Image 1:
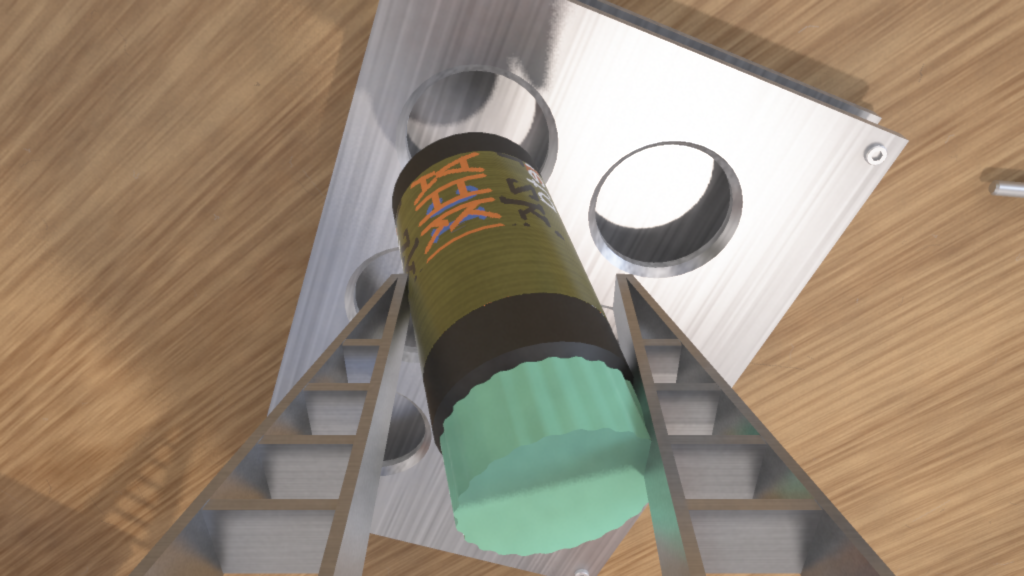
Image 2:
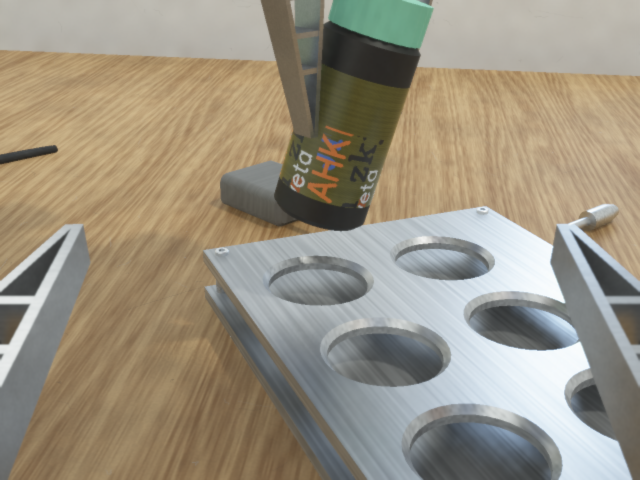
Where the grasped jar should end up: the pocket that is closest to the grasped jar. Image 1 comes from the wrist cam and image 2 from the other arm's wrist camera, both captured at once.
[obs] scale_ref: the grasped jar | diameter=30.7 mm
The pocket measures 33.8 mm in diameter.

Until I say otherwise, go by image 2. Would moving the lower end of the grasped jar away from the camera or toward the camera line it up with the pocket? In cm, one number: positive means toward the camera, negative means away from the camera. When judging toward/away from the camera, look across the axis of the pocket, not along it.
-0.1
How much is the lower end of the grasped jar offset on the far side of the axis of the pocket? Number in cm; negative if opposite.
-0.1
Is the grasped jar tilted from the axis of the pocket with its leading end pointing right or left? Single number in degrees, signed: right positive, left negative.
-16
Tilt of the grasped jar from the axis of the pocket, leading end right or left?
Left
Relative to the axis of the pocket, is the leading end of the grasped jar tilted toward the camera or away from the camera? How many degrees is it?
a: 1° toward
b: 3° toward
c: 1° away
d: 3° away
b
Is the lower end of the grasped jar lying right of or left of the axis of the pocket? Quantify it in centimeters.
Left, 0.1 cm
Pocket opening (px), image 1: (477, 146)
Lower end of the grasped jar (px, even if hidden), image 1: (466, 193)
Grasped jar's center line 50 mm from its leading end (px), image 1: (523, 376)
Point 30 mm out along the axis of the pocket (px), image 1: (471, 204)
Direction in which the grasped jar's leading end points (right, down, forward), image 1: [-0.22, -0.66, 0.72]
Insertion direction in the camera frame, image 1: [0.00, -0.55, 0.84]
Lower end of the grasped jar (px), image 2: (317, 213)
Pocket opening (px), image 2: (318, 279)
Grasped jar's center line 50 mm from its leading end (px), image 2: (364, 64)
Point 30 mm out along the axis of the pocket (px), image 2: (319, 196)
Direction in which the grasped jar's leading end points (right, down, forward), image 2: [-0.29, 0.89, 0.35]
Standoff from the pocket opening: 2.5 cm
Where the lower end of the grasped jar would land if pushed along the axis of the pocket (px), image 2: (316, 280)
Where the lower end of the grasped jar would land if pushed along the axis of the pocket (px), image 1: (472, 147)
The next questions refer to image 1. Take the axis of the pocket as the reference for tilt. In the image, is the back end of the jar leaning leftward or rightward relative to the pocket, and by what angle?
Rightward, 14°
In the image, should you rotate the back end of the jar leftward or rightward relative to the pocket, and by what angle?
Leftward, 14°
